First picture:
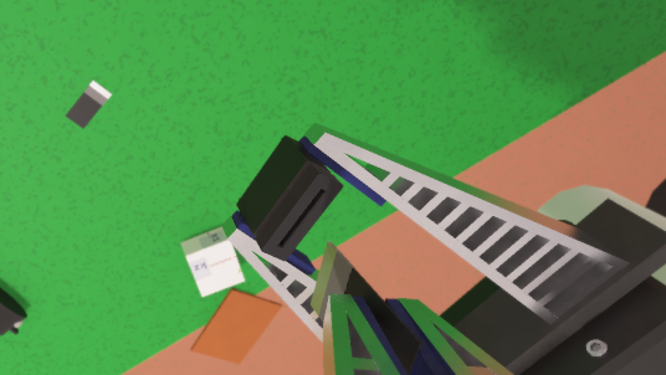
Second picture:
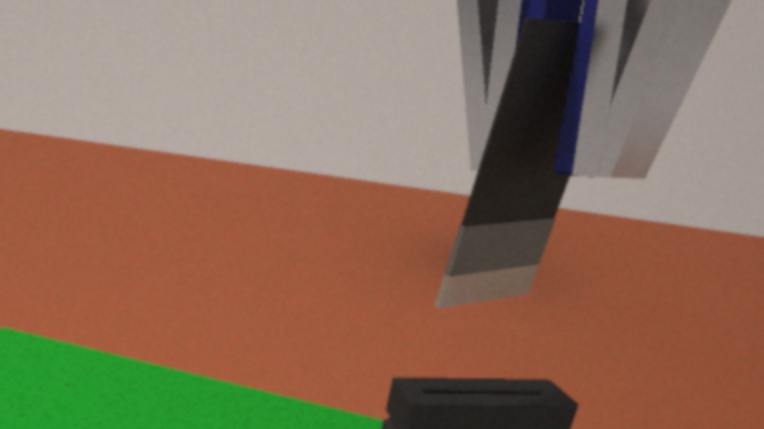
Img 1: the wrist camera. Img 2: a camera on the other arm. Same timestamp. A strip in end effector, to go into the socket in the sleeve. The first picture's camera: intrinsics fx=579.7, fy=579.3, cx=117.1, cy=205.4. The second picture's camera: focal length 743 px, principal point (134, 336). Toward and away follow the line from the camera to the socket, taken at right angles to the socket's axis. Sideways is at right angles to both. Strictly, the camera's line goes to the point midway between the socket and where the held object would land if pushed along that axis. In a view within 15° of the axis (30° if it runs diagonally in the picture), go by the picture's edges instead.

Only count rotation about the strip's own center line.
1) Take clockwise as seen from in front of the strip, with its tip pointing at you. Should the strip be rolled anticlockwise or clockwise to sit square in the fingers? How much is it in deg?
2° clockwise
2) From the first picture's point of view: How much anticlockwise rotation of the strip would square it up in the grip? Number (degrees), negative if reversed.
2
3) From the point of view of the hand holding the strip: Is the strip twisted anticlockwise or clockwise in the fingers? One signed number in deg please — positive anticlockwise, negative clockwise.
-2
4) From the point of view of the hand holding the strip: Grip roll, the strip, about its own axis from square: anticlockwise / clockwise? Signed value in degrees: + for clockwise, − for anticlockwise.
2
